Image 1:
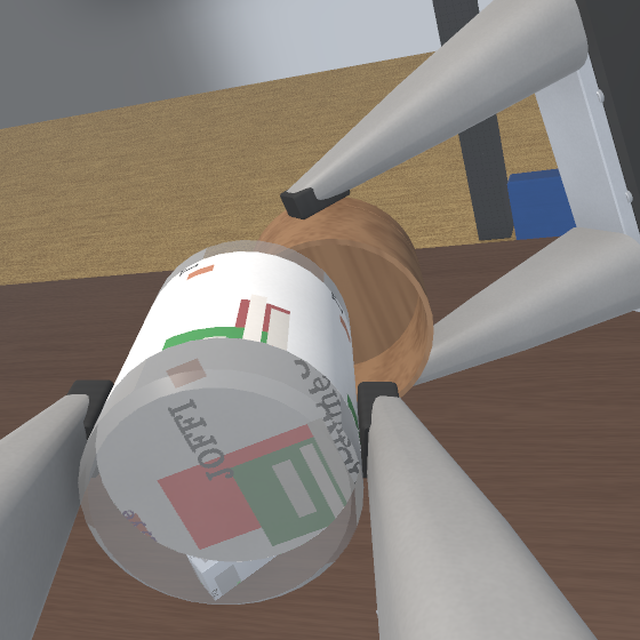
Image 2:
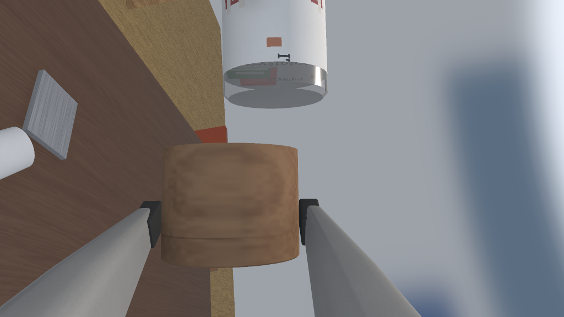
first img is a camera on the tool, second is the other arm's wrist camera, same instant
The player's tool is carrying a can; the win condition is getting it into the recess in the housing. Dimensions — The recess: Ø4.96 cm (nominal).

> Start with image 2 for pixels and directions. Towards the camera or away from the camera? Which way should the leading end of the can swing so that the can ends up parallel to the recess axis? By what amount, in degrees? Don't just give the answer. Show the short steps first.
Leading end at [275, 99]
30 mm back along its center line: [274, 31]
If it were straight, that would be at [274, 32]
The difference has a component of 0.6 px towards the camera
At about 0.94 px/mm, that's 0.6 / 0.94 = 0.6 mm
Its tail end leans asin(0.6 / 30) = 1° that way, so its leading end points away from the camera
Answer: 1° towards
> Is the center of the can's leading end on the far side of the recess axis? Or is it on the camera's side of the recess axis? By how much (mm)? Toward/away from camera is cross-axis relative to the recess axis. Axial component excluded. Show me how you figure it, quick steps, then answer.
Image 2: leading end at [275, 99], recess at [231, 151]
Image 1: leading end at [252, 330], recess at [333, 334]
Let g be the gap along the axis, d the offset away from image 2's camera, and s the offset to the right in image 2
s ≈ 18.4 mm
In image 2 it looks 22.4 mm out along the axis: 0.99 g - 0.11 d + 0.01 s = 22.4
In image 1 it looks -18.6 mm across the axis (right is positive): -0.9 d - 0.44 s = -18.6
Solving: g = 23.7 mm, d = 11.7 mm
Answer: 11.7 mm to the far side
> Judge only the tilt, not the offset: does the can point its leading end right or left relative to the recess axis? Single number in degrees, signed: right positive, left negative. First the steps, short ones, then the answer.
Leading end at [275, 99]
30 mm back along its center line: [274, 31]
If it were straight, that would be at [274, 32]
The difference has a component of 0.9 px left
At about 2.28 px/mm, that's 0.9 / 2.28 = 0.4 mm
Its tail end leans asin(0.4 / 30) = 1° that way, so its leading end points right
Answer: 1
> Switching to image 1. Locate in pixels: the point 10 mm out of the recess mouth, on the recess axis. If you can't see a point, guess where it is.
[332, 351]
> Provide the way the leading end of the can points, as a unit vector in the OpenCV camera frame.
[-0.04, -0.40, 0.92]
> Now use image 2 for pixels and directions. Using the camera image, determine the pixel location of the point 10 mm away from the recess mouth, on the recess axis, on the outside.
[231, 126]
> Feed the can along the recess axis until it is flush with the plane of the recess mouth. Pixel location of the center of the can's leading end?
[276, 153]
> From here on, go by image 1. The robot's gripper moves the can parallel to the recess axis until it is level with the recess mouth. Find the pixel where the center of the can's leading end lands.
[261, 292]
